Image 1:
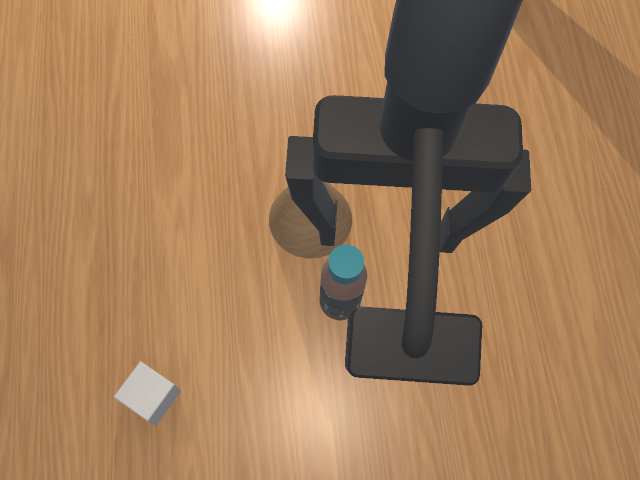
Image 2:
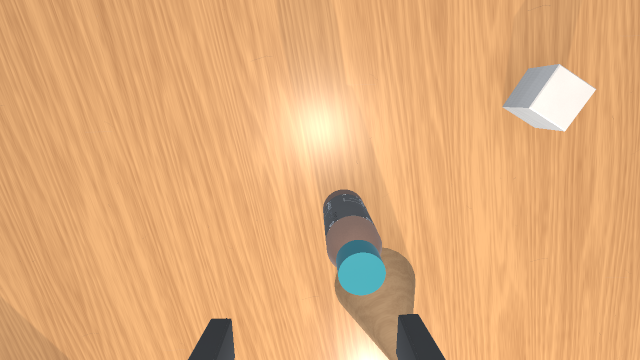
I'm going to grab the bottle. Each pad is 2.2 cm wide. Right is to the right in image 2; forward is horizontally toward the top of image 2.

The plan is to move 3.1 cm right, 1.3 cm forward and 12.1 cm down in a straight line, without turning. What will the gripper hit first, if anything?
Nothing
